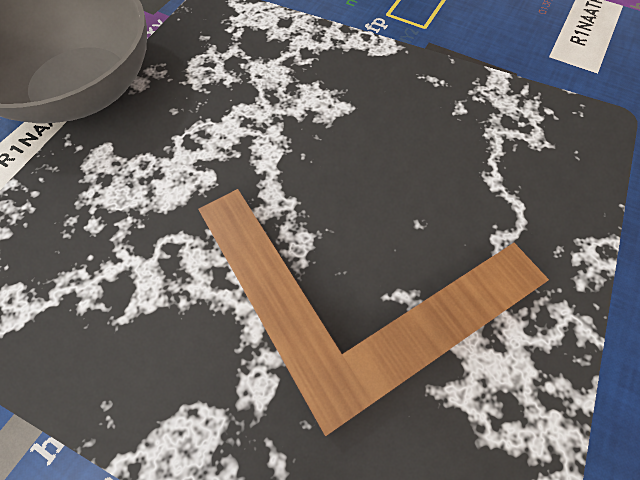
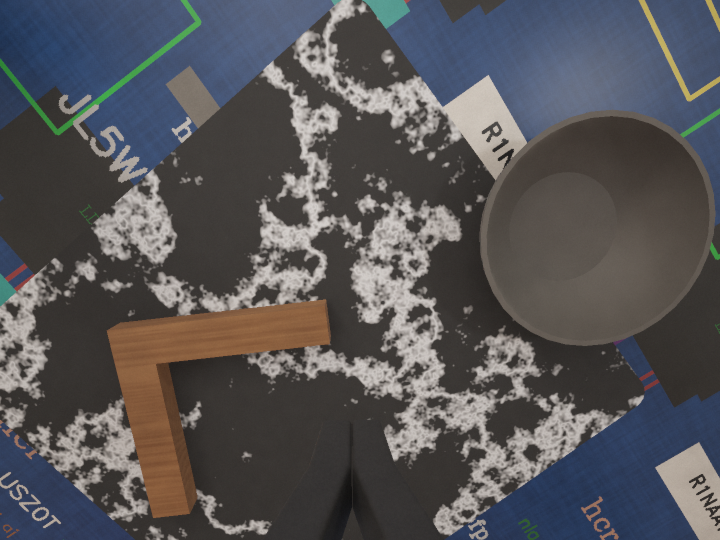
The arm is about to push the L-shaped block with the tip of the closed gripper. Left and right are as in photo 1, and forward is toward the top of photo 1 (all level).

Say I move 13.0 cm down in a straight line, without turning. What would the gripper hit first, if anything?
Nothing
